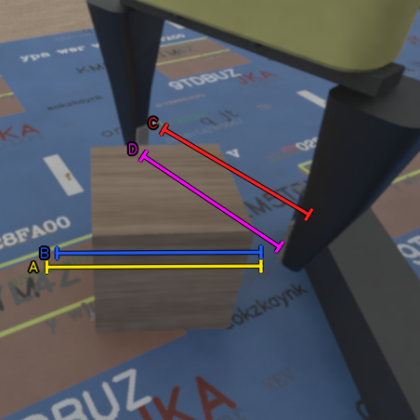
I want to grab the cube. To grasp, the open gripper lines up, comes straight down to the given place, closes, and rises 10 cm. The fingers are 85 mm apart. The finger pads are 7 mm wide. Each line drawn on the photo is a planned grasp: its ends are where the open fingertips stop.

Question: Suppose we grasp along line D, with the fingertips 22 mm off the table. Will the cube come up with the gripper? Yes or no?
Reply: No
